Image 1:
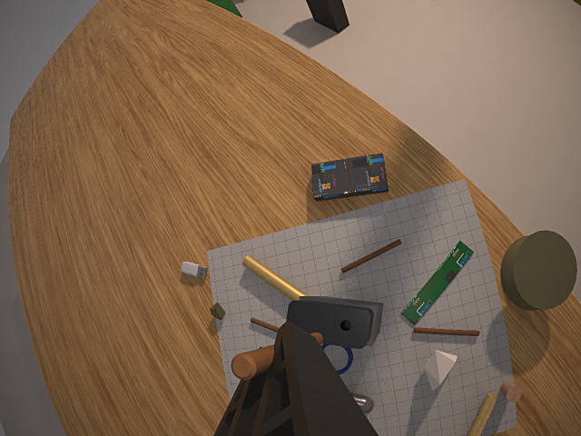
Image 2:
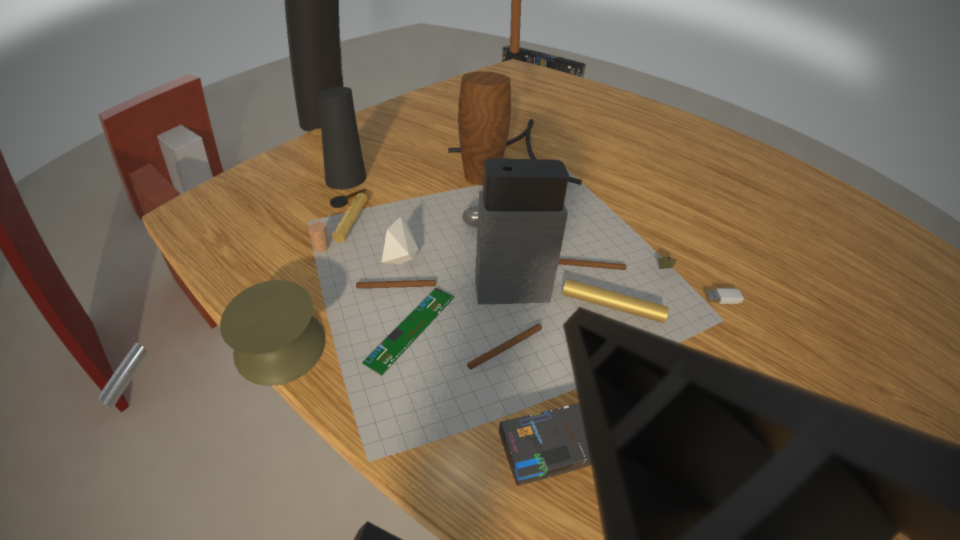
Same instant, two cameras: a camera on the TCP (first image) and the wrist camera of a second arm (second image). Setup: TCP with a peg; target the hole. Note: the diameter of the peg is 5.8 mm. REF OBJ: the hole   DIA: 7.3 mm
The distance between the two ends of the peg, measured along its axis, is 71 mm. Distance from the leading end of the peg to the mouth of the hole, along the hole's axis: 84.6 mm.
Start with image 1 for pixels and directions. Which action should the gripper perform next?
Swing the peg's back end 2.8° left and 2.4° toward the bottom of the picture, pivoting on its tip. Move the peg 2 mm left and 2 mm toward the bottom of the picture. Then push it straight in.
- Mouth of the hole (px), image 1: [345, 325]
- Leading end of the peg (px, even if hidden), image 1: [316, 339]
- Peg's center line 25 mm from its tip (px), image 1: [300, 345]
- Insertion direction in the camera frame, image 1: [0.34, 0.24, 0.91]
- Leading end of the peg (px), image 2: [514, 52]
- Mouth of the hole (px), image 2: [507, 168]
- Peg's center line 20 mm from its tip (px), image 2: [515, 21]
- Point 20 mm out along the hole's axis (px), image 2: [509, 142]
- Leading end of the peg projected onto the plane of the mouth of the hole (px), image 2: [505, 170]
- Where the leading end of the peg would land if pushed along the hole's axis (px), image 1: [349, 322]
